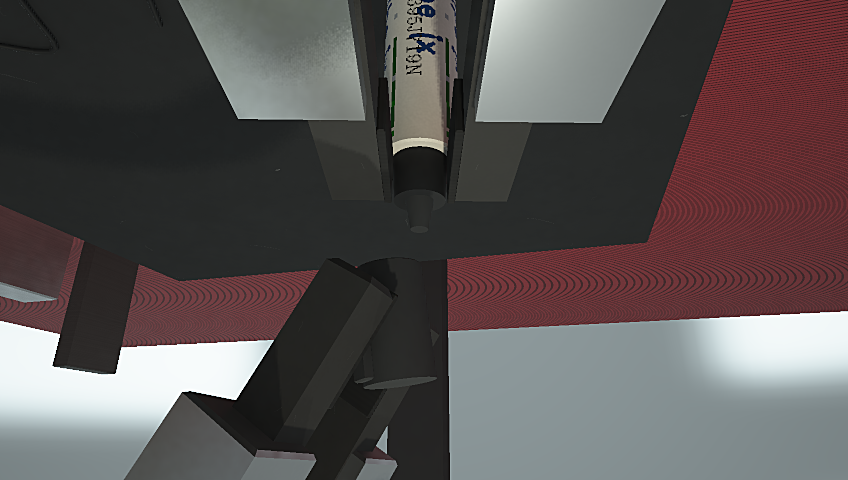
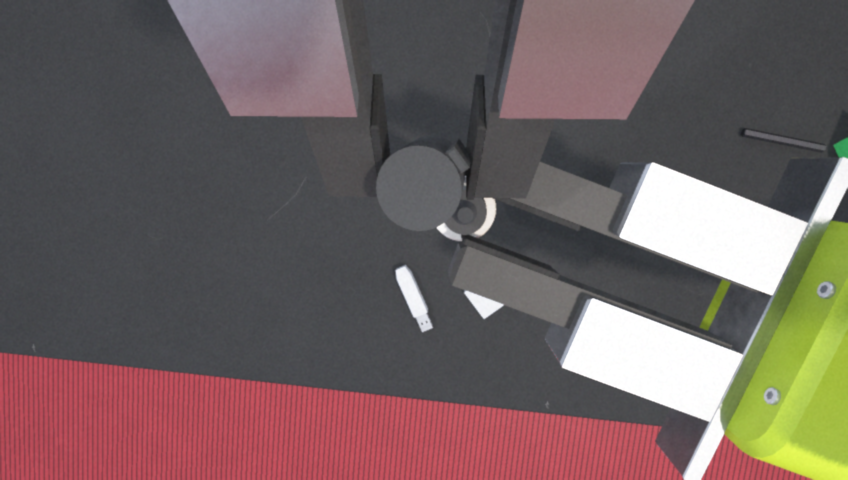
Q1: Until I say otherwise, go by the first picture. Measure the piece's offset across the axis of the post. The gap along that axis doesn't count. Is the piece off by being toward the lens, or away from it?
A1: Away from the lens, 14.1 mm.
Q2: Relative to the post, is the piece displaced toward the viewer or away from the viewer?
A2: Away from the viewer
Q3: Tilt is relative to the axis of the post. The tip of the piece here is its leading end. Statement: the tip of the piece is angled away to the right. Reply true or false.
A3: false
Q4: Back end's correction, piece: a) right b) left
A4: b
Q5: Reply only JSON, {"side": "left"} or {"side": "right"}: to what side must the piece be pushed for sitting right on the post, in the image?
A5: {"side": "right"}
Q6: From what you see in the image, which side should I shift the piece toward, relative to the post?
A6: The right
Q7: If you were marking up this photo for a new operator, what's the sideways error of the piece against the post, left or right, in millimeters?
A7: Left, 8.4 mm
